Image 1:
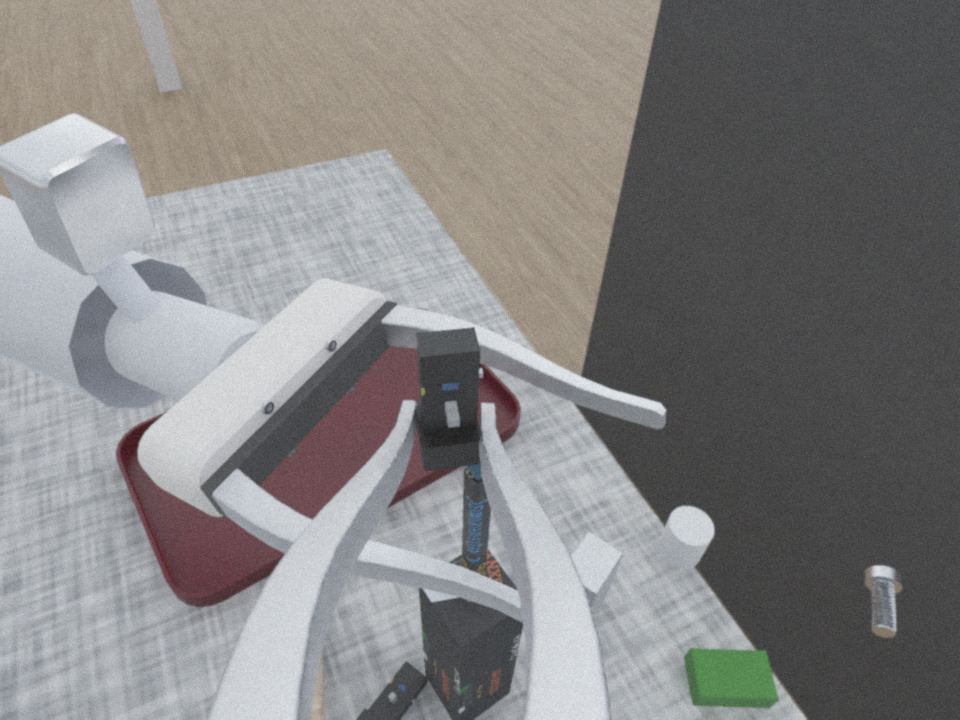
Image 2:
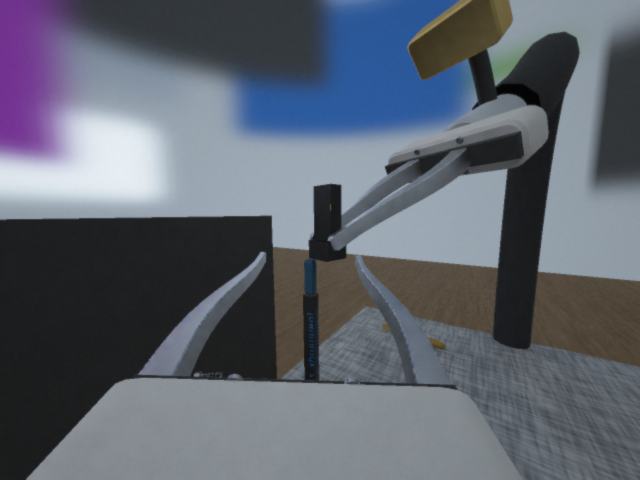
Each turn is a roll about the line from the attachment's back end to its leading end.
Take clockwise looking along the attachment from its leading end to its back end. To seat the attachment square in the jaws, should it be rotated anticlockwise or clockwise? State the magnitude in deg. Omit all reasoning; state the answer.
11° anticlockwise
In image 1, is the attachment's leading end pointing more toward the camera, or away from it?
away
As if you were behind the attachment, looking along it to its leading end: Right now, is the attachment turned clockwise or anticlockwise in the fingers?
anticlockwise
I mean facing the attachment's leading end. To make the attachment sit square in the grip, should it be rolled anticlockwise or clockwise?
anticlockwise
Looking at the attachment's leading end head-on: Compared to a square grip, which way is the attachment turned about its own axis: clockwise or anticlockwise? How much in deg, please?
11° clockwise
